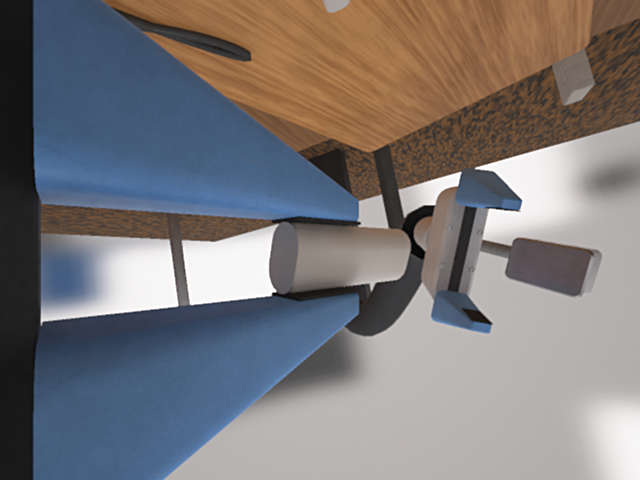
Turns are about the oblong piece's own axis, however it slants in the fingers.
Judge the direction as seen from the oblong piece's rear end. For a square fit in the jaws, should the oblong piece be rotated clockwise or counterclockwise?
Counterclockwise
